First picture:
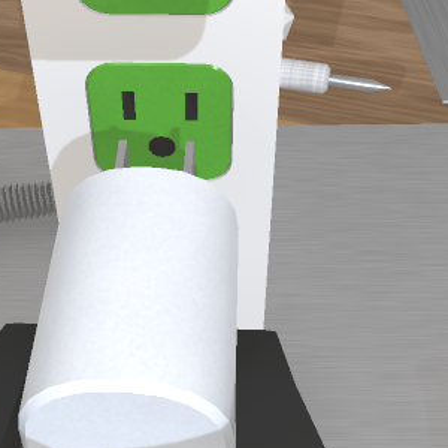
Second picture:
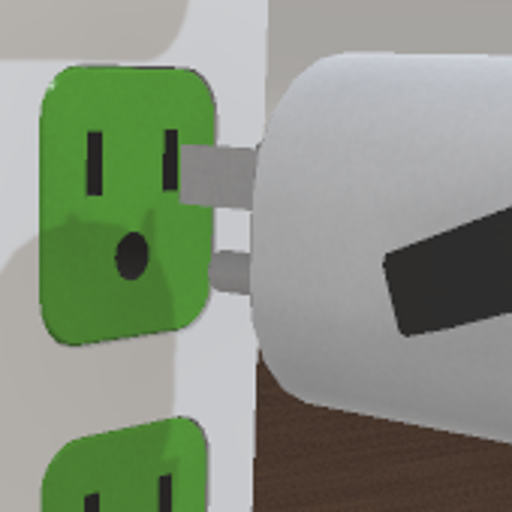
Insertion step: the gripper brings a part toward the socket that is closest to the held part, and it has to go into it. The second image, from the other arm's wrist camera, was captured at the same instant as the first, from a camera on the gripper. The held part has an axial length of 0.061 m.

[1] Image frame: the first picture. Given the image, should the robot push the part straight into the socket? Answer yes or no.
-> Yes. It's lined up and straight, so guide it straight in.
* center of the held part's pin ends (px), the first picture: (158, 171)
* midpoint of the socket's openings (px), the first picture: (161, 125)
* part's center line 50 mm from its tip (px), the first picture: (133, 391)
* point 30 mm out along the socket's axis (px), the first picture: (149, 233)
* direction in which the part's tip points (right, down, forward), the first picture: [0.05, -0.70, 0.71]
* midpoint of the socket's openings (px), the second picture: (133, 206)
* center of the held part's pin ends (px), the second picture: (220, 218)
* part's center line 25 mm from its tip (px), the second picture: (403, 237)
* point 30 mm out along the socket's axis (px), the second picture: (337, 227)
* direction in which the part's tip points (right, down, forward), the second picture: [-0.75, -0.18, 0.64]
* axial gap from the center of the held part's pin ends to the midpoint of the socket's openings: 13.3 mm
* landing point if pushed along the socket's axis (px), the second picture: (135, 208)
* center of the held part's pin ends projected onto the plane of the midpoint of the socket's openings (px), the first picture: (162, 126)

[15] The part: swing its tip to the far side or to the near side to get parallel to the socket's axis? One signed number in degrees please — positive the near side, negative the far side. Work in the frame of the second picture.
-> 0
